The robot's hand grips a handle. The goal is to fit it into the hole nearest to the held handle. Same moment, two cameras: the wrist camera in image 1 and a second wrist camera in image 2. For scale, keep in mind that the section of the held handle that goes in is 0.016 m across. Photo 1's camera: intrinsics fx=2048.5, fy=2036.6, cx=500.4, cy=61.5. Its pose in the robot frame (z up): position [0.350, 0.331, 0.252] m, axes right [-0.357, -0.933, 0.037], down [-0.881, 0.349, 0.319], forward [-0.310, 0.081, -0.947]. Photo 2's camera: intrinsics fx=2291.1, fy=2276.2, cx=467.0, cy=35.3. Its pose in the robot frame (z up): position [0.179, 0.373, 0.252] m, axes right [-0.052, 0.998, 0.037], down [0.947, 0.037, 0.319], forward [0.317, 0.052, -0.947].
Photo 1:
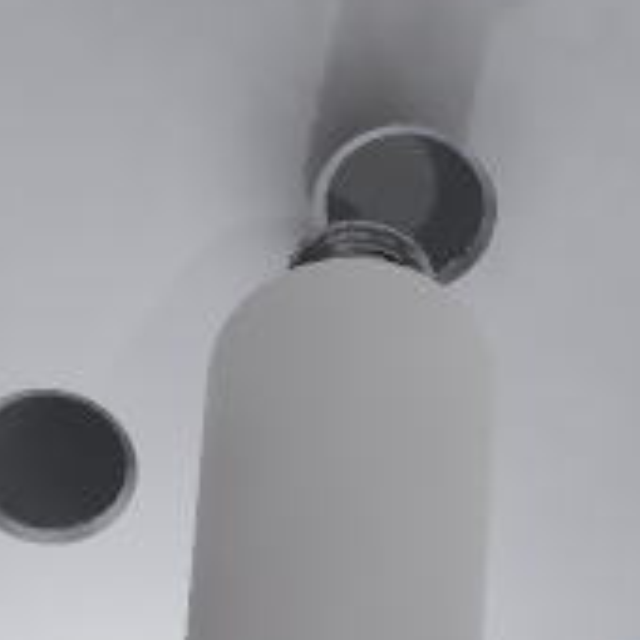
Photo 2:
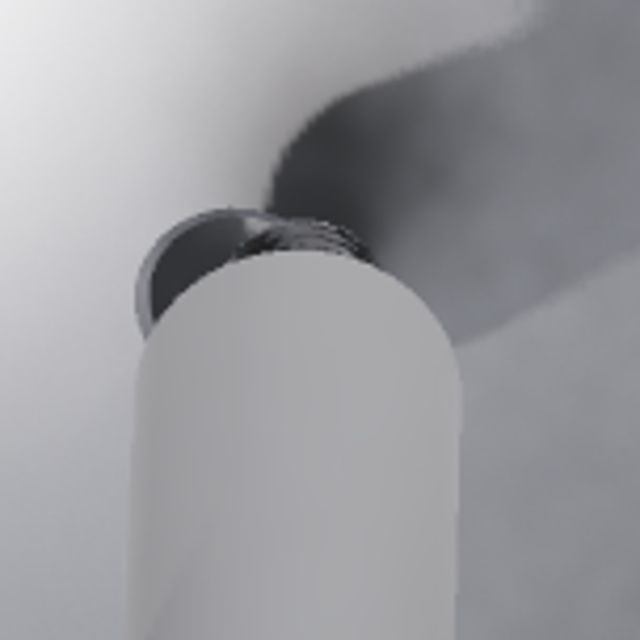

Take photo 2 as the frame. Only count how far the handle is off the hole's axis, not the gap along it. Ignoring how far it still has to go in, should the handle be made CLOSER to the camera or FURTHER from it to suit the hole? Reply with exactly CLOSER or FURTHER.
FURTHER

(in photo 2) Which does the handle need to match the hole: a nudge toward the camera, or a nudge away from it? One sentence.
It needs a nudge away from the camera.

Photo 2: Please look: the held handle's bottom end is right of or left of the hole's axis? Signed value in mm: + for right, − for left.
+6.1

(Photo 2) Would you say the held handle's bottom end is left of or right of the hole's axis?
right
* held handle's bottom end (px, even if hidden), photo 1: [360, 284]
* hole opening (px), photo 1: [404, 210]
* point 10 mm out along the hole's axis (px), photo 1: [404, 249]
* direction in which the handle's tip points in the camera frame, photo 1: [-0.03, -0.34, 0.94]
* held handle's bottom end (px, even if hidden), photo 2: [302, 294]
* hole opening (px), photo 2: [236, 301]
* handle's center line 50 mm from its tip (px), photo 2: [291, 576]
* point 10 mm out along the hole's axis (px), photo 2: [229, 348]
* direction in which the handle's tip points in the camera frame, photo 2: [-0.05, -0.30, 0.95]
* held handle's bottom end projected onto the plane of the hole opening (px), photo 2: [304, 268]
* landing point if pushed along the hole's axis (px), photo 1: [361, 261]
